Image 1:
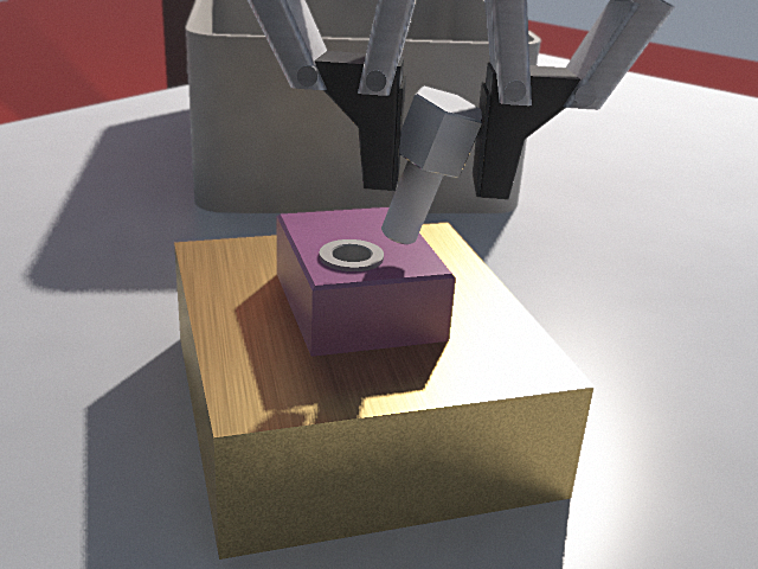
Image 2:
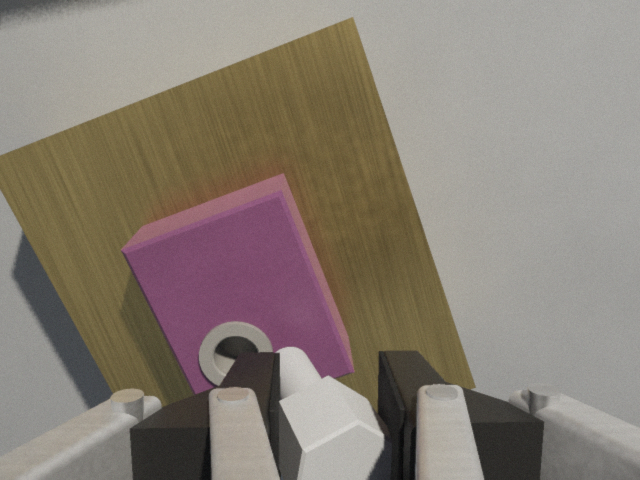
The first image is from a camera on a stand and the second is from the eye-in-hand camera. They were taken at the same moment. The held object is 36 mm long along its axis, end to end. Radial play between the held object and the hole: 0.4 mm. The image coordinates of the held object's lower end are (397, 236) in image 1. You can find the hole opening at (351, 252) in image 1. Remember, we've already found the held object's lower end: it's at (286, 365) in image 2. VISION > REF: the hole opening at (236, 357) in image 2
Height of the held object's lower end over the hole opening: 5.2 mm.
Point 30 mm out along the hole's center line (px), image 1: (356, 139)
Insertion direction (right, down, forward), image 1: [-0.05, 0.89, 0.46]
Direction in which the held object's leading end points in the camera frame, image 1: [-0.34, 0.83, 0.45]
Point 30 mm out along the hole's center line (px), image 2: (218, 441)
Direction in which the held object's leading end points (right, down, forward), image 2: [-0.32, -0.28, 0.90]
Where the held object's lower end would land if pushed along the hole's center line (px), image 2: (287, 353)
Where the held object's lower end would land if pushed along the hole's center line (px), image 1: (396, 254)

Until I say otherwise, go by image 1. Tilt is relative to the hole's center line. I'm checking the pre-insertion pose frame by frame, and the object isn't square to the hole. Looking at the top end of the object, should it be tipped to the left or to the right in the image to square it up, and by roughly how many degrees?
To the left, about 17°

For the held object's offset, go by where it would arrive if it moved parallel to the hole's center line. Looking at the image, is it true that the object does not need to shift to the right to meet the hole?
Yes

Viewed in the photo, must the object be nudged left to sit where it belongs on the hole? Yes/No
Yes

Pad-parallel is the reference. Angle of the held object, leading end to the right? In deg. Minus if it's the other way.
-17

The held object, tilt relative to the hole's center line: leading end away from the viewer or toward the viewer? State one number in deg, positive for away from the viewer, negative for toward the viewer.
+1

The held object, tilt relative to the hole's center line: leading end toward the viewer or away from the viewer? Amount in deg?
1° away

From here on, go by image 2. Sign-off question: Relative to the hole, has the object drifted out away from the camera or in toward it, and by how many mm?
In toward the camera, 2.4 mm

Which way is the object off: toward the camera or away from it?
Toward the camera, 2.4 mm.

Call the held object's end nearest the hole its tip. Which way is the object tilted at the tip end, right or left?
Left
